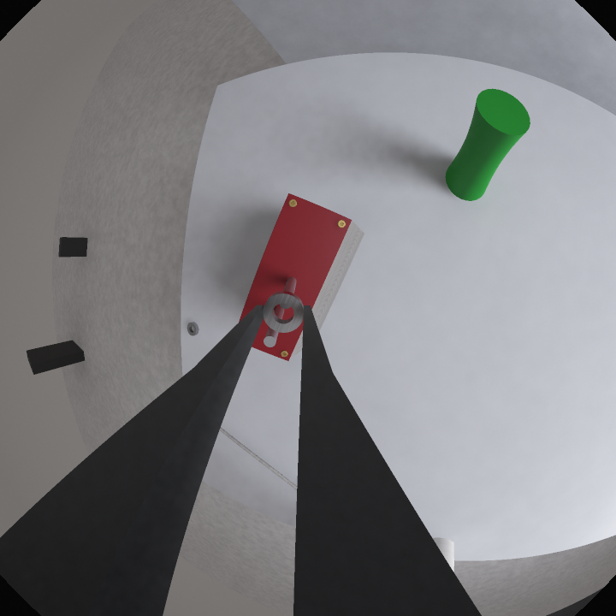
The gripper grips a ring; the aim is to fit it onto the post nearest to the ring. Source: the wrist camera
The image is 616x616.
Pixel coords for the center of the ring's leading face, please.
(284, 310)

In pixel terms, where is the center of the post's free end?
(285, 302)

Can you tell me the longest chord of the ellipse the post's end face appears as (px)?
13 px

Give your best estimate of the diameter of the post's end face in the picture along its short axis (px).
13 px

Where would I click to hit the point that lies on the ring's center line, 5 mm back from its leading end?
(283, 313)

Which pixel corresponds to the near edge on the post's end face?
(287, 296)

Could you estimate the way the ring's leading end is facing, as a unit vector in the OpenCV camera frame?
[-0.01, -0.30, 0.96]

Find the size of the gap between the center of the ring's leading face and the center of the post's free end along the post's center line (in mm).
8 mm

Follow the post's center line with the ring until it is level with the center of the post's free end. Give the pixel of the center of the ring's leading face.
(285, 304)

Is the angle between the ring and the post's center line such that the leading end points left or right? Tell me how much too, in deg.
0 degrees

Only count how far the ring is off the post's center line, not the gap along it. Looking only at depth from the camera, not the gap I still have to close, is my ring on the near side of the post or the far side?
It's on the far side.

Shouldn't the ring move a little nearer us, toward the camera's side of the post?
Yes
